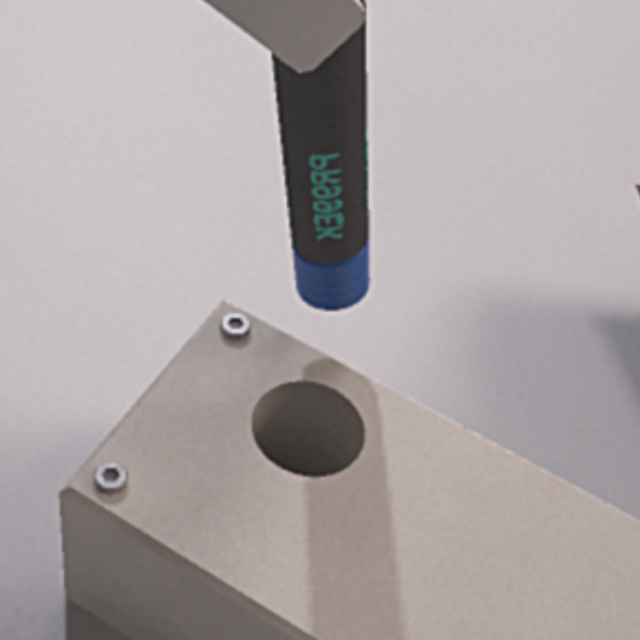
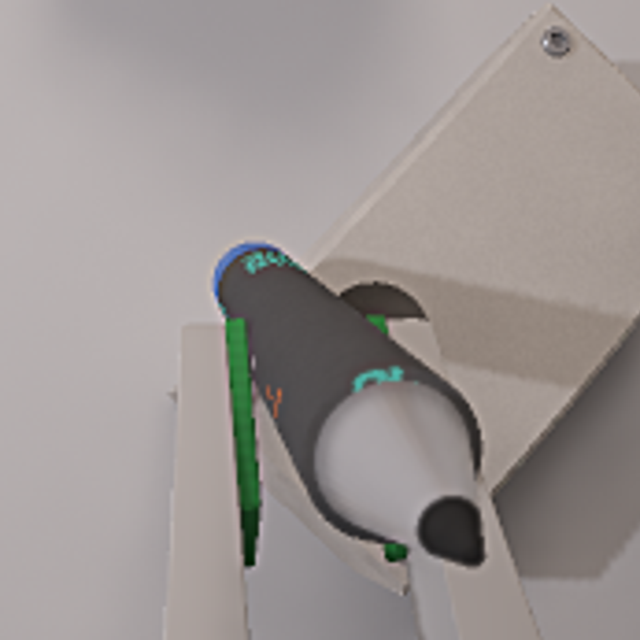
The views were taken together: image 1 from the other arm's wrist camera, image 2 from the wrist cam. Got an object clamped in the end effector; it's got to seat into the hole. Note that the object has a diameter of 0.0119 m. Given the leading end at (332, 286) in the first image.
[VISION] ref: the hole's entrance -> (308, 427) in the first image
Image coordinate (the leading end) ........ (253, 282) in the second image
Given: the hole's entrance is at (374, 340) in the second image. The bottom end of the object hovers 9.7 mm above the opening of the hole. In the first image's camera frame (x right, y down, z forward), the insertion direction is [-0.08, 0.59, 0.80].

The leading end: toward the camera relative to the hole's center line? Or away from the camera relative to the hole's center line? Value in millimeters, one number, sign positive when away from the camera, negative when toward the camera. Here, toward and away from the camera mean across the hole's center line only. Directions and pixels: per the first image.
21.2
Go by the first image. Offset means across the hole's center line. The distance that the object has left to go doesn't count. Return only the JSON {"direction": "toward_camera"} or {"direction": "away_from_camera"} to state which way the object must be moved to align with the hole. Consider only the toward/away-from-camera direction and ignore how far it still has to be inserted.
{"direction": "toward_camera"}
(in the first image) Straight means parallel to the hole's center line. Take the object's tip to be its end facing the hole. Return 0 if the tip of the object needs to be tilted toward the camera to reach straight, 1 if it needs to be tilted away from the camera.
0
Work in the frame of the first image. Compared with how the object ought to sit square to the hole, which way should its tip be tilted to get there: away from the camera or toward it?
Toward it
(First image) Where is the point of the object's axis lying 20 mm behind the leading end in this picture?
(327, 196)
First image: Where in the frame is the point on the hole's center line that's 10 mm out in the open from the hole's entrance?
(319, 390)
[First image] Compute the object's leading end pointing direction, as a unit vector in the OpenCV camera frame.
[0.15, 0.59, 0.80]
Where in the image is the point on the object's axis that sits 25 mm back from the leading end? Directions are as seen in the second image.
(271, 305)
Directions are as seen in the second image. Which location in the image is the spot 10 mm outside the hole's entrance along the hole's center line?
(390, 336)
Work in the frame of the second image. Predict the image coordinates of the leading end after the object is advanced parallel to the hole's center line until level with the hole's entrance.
(245, 289)
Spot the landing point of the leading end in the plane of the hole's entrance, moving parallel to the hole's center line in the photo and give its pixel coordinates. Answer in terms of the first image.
(322, 324)
